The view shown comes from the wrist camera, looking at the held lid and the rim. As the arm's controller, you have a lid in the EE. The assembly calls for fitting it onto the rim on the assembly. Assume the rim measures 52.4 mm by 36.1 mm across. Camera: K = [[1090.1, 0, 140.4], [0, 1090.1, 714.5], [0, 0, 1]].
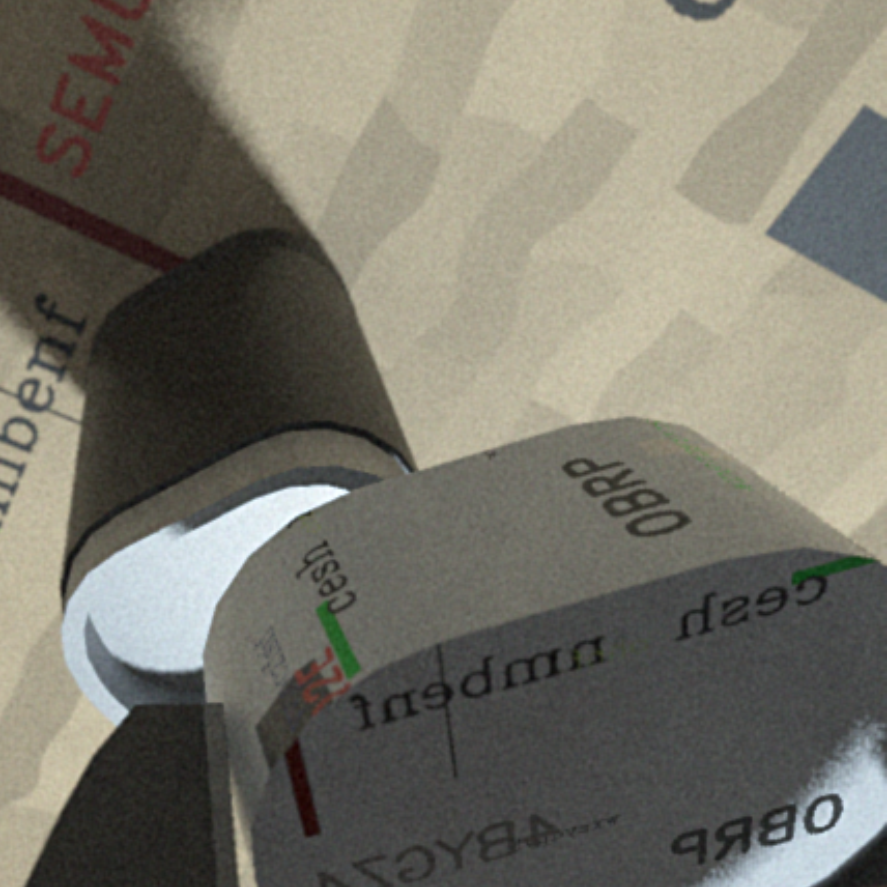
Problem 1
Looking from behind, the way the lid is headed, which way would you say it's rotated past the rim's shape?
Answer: Clockwise.

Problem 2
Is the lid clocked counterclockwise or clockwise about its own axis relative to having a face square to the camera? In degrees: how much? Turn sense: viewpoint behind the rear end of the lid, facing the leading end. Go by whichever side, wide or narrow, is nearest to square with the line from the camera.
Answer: Clockwise, 21.7°

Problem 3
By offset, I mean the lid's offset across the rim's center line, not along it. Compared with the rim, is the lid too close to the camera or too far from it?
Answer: Too close

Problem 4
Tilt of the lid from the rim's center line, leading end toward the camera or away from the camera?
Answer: Away

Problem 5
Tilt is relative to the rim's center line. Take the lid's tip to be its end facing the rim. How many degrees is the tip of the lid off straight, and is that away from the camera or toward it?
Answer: 1.8°, away from the camera

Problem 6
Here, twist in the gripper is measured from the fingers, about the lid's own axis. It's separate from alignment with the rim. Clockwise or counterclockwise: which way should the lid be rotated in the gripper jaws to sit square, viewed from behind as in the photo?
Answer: Clockwise

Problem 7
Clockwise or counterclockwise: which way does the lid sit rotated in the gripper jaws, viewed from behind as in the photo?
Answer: Counterclockwise

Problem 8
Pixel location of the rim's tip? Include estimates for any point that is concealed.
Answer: (250, 620)

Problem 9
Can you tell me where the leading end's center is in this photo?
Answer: (478, 637)

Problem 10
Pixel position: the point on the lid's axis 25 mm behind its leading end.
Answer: (584, 791)

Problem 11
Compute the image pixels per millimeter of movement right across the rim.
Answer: 7.4

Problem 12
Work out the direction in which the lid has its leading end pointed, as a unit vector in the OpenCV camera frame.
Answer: [-0.10, -0.58, 0.81]

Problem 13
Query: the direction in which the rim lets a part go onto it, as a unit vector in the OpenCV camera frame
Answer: [0.01, -0.64, 0.77]

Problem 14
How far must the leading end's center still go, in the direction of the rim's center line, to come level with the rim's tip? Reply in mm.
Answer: 30.1 mm

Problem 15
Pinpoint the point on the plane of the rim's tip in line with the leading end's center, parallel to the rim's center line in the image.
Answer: (423, 496)
